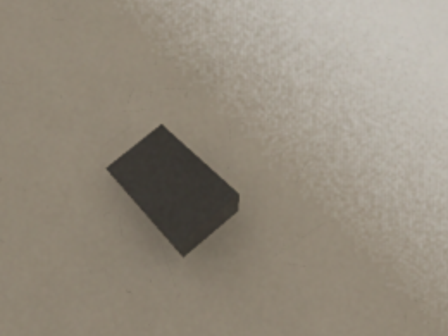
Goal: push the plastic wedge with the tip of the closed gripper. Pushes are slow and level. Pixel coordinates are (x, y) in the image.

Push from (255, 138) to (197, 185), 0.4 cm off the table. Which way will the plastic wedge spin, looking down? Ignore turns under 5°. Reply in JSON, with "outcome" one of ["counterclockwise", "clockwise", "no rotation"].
{"outcome": "no rotation"}
